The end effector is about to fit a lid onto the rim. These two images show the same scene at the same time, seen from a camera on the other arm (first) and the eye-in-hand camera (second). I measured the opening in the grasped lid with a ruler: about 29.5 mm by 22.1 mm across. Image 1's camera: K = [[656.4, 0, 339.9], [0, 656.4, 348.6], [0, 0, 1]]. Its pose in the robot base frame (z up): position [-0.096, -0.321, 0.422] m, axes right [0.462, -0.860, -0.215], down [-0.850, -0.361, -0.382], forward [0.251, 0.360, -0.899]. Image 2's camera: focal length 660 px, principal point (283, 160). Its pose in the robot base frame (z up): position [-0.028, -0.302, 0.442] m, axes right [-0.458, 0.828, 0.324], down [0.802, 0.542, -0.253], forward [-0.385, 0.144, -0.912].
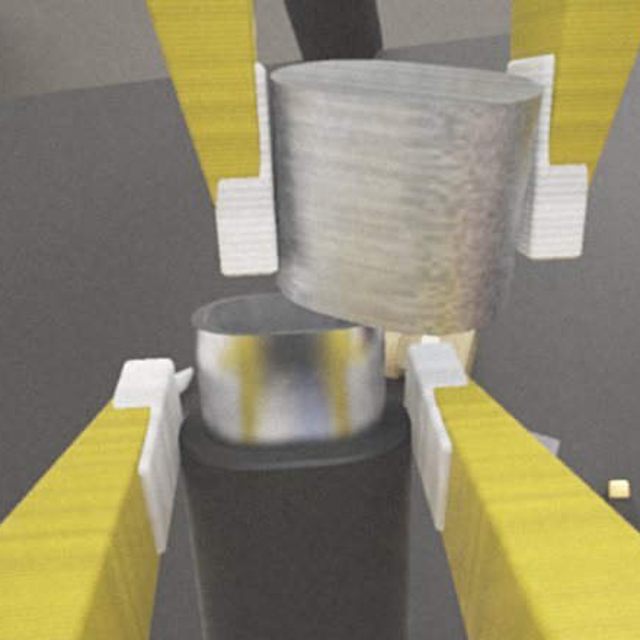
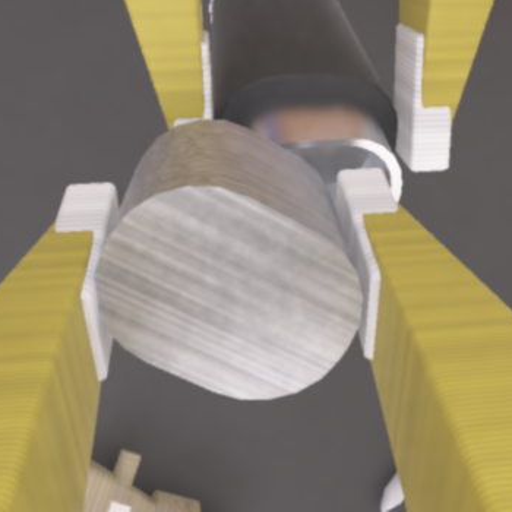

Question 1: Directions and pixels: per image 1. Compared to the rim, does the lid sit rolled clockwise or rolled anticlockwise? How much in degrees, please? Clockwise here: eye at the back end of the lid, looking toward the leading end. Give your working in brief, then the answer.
Across its leading end, its midline runs from (291, 261) to (503, 310)
Matched to the rim, that would run from (275, 286) to (502, 281)
So it's rolled about 32° clockwise
=> Clockwise, 32°
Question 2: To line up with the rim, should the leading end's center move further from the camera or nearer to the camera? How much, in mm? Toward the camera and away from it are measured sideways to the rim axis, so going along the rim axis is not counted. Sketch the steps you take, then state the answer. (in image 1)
Image 1: leading end at (390, 284), rim at (288, 311)
Image 2: leading end at (232, 208), rim at (320, 193)
Let g be the gap along the axis, d the offset away from image 1's camera, and s the offset to the right in image 1
s ≈ 15.2 mm
In image 1 it looks 3.1 mm out along the axis: 0.96 g + 0.29 d - 0.02 s = 3.1
In image 2 it looks -1.2 mm out along the axis: 0.58 g + 0.78 d - 0.26 s = -1.2
Solving: g = 3.2 mm, d = 1.1 mm
=> Nearer, 1.1 mm
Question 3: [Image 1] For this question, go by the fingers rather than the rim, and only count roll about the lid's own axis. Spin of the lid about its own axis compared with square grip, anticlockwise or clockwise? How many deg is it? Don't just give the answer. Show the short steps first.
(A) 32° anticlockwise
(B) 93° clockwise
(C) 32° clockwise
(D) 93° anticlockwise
Across its leading end, its midline runs from (291, 261) to (503, 310)
Square in the fingers, that would run from (275, 286) to (501, 281)
So it's rolled about 32° clockwise
=> C
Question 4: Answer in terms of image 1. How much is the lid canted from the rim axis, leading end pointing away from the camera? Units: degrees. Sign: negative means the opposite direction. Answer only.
+11
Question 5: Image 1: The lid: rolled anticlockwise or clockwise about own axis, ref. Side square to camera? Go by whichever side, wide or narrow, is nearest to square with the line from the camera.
Clockwise
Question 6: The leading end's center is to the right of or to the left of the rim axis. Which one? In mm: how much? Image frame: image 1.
Right, 15.2 mm
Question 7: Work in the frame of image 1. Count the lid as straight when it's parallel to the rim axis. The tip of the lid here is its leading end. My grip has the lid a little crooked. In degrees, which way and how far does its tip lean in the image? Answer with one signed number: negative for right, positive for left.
3°
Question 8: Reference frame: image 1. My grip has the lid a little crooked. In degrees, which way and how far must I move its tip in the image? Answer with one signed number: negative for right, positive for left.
-3°
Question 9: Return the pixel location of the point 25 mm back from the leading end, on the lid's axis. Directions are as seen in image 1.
(402, 108)
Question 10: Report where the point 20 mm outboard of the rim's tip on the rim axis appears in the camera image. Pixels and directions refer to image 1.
(280, 172)
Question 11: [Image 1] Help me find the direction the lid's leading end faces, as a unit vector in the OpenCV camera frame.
[-0.02, 0.85, 0.52]
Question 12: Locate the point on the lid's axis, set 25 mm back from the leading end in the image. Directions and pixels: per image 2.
(231, 285)
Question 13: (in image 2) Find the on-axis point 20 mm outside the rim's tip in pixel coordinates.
(340, 269)
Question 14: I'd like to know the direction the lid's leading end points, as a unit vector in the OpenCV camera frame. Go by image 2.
[-0.06, -0.34, 0.94]
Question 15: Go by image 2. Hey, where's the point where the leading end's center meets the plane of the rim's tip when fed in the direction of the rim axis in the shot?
(232, 196)
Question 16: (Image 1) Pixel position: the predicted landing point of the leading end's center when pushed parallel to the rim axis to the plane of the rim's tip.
(390, 306)
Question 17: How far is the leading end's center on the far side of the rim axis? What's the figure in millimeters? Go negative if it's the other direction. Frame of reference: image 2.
-2.2
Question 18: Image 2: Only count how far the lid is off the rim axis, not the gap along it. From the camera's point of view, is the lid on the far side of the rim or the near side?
The near side
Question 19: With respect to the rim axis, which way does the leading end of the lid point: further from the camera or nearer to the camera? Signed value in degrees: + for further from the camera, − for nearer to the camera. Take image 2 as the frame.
+12
